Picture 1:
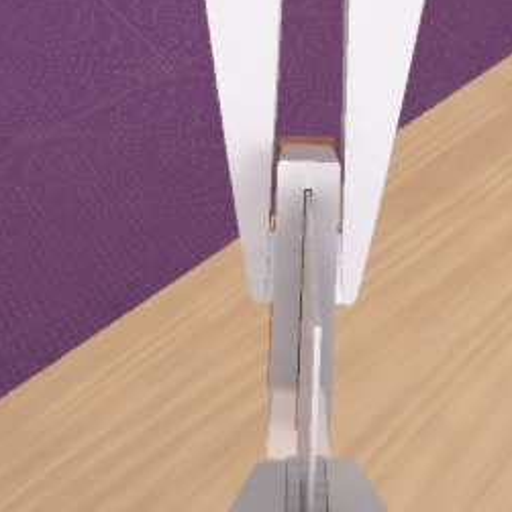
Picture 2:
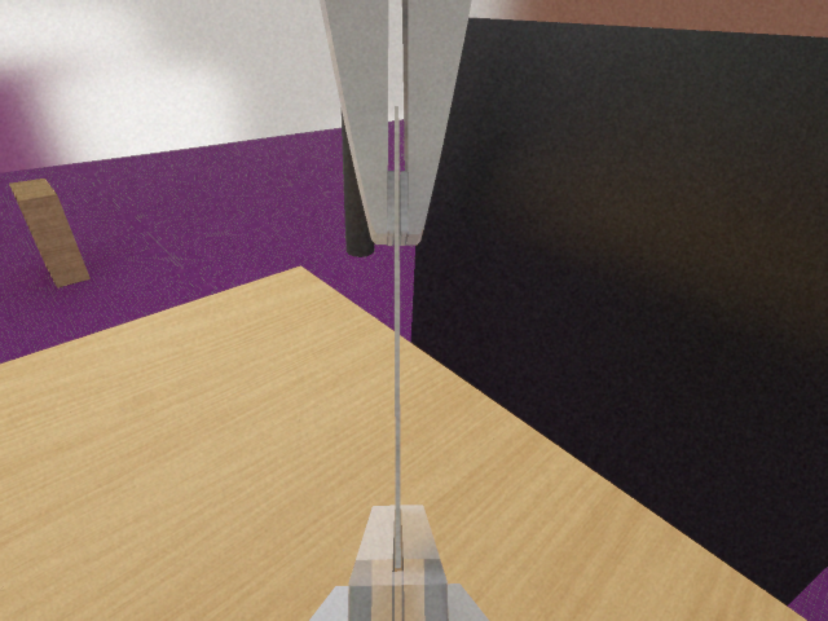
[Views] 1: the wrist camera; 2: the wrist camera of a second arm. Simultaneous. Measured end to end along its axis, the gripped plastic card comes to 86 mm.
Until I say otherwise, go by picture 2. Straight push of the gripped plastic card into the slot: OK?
Yes. It's lined up and straight, so push it straight in.
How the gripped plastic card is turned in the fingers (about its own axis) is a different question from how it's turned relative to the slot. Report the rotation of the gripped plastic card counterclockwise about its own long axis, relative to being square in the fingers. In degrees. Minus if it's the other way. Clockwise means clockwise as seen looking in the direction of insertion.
-3
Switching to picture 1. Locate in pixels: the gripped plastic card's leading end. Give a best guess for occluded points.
(303, 308)
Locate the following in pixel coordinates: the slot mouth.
(303, 308)
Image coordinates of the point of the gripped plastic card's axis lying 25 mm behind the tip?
(304, 352)
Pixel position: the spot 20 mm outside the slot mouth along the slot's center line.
(304, 342)
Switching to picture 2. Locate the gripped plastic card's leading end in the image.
(398, 531)
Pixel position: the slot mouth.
(398, 532)
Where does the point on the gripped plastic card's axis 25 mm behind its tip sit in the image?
(397, 413)
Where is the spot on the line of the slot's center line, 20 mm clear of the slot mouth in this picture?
(397, 436)
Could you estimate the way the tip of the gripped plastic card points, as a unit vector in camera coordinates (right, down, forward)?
[0.01, 0.97, -0.24]
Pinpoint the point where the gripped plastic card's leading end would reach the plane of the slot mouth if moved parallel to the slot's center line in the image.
(398, 532)
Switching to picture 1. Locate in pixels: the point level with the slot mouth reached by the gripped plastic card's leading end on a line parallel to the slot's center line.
(303, 308)
